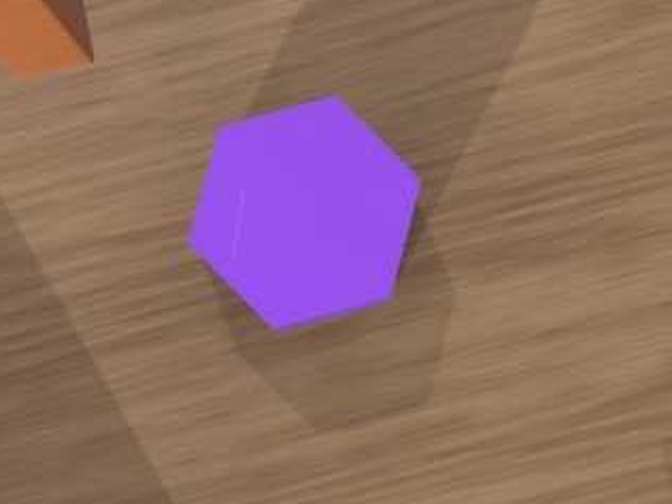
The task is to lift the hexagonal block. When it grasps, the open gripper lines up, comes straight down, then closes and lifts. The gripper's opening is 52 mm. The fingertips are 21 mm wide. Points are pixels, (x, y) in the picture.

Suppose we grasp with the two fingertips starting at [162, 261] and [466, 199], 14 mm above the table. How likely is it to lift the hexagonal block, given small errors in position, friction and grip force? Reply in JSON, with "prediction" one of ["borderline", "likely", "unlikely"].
{"prediction": "likely"}
